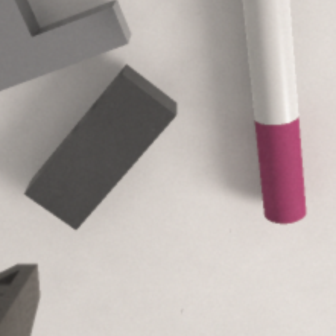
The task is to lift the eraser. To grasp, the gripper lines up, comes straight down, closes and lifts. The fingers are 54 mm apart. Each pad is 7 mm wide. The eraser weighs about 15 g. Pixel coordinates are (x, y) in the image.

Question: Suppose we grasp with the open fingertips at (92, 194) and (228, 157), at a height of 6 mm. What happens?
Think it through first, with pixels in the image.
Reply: Way in: a finger hits the eraser at (93, 210).
Answer: A finger hits the eraser on the way in.
